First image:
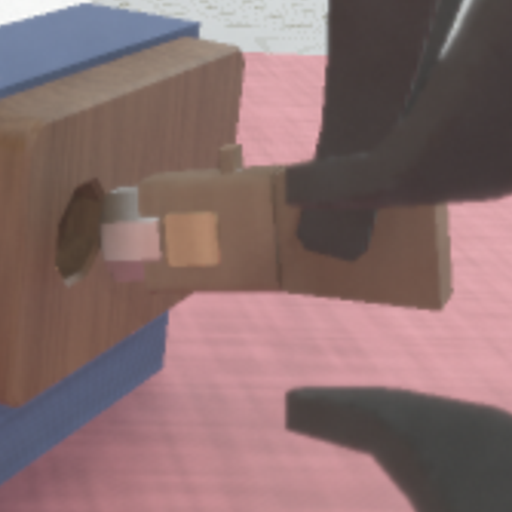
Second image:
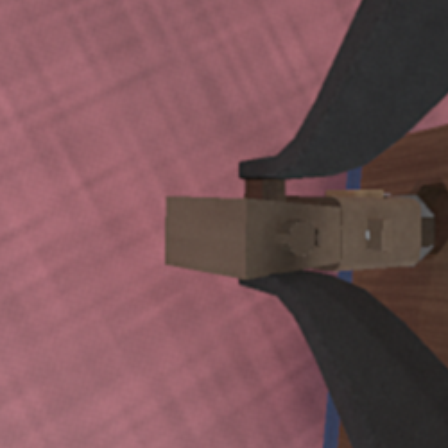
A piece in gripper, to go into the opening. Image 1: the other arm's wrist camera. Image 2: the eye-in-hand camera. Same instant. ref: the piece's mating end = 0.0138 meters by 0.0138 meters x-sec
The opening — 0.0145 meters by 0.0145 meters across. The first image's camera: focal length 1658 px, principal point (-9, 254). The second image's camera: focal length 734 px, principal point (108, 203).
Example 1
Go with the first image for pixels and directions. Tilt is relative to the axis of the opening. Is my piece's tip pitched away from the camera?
No.
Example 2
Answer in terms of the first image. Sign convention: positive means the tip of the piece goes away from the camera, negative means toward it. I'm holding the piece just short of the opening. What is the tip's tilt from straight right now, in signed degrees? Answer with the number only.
-4
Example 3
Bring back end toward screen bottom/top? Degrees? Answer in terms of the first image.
Toward screen bottom, 15°
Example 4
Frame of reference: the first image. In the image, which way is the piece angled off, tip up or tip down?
Tip down
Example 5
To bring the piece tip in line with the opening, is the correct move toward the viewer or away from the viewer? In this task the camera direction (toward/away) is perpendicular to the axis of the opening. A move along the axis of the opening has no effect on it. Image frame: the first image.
toward
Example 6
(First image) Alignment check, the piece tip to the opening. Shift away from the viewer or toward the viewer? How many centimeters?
0.27 cm toward
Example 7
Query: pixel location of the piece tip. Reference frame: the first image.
(114, 234)
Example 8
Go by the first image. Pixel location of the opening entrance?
(82, 232)
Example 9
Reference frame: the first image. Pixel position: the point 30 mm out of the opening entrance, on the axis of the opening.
(263, 276)
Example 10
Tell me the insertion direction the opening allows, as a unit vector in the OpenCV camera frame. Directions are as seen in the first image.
[-0.86, -0.22, 0.47]
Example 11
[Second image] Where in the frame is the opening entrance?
(425, 218)
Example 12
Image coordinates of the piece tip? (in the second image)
(406, 229)
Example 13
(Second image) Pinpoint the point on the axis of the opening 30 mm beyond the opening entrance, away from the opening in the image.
(292, 197)
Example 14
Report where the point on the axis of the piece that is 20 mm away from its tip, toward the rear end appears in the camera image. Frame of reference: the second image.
(331, 231)
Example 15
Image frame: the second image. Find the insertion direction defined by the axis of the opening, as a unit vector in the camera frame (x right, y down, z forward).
[0.96, 0.14, 0.25]
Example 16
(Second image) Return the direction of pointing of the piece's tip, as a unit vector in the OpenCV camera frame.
[0.89, 0.00, 0.46]
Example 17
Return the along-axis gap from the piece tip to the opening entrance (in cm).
0.42
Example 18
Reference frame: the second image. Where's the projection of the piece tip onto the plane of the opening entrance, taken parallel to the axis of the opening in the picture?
(424, 232)
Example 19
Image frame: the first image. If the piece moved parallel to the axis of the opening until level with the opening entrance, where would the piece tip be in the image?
(90, 228)
